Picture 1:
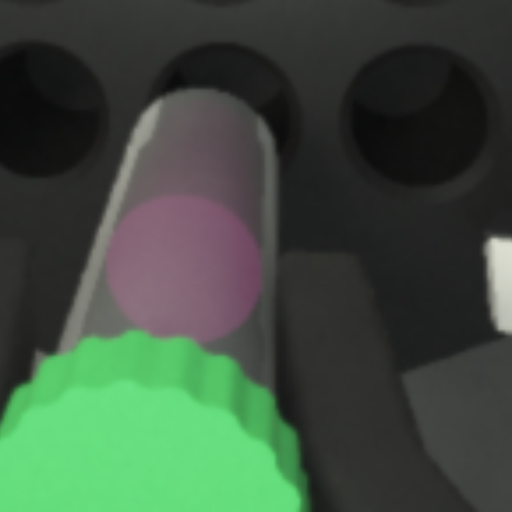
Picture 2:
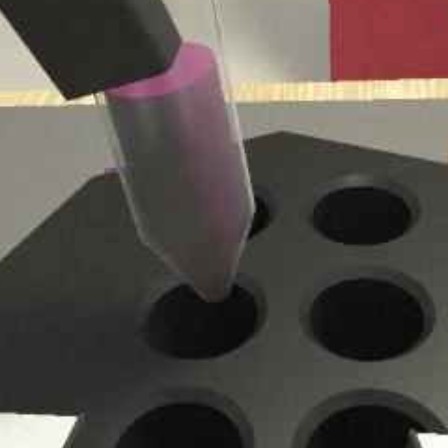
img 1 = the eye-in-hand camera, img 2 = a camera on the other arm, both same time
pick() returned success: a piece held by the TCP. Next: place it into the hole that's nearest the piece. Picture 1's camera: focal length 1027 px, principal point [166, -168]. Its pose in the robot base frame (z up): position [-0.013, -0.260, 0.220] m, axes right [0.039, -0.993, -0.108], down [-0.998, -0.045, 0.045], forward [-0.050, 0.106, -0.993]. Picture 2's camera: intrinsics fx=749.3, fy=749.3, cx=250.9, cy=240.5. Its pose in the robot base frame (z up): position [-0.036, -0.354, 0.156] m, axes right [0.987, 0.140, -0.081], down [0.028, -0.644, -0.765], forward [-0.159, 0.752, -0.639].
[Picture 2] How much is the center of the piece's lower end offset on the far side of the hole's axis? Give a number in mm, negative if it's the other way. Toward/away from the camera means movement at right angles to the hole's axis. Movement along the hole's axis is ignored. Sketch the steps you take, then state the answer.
Picture 2: leading end at [215, 292], hole at [201, 309]
Picture 1: leading end at [211, 108], hole at [222, 121]
Let g be the gap along the axis, d the offset away from picture 2's camera, and s the offset to the right in picture 2
s ≈ 3.3 mm
In picture 2 it looks 2.7 mm out along the axis: 0.71 g + 0.7 d - 0.01 s = 2.7
In picture 1 it looks -2.2 mm across the axis (right is positive): -0.91 d - 0.41 s = -2.2
Solving: g = 2.9 mm, d = 0.9 mm
Answer: 0.9

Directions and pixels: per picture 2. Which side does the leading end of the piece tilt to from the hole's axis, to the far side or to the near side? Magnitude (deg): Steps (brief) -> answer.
If it were straight, the piece would be seen about 47° from end-on
It's seen about 48° from end-on
Its back end leans 48 - 47 = 1° to the far side, so its leading end points to the near side
Answer: Near side, 1°

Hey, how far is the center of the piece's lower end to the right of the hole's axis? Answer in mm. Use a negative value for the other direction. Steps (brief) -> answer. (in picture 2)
Leading end at [215, 292], hole at [201, 309]
Gap along the axis ≈ 2.9 mm
Pushed straight in, it lands at [217, 303]
Its miss has a component of 16.7 px right
Scale that way ≈ 5.06 px/mm
Offset = 16.7 / 5.06 = 3.3 mm
Answer: 3.3

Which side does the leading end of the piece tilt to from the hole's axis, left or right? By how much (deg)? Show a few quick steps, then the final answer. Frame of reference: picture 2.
Leading end at [215, 292]
30 mm back along its center line: [183, 166]
If it were straight, that would be at [196, 166]
The difference has a component of 12.8 px left
At about 5.86 px/mm, that's 12.8 / 5.86 = 2.2 mm
Its back end leans asin(2.2 / 30) = 4° that way, so its leading end points right
Answer: Right, 4°
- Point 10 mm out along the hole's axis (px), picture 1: [219, 141]
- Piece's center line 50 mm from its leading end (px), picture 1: [182, 276]
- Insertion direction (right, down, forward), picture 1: [0.11, -0.05, 0.99]
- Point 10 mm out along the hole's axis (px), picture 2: [195, 272]
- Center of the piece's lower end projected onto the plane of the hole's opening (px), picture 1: [212, 103]

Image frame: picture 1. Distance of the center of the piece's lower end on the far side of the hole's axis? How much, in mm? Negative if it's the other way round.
-2.6

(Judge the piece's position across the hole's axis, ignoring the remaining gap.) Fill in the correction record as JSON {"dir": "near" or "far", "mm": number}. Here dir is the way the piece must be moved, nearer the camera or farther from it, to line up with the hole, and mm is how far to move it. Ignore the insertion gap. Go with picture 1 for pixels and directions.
{"dir": "far", "mm": 2.6}
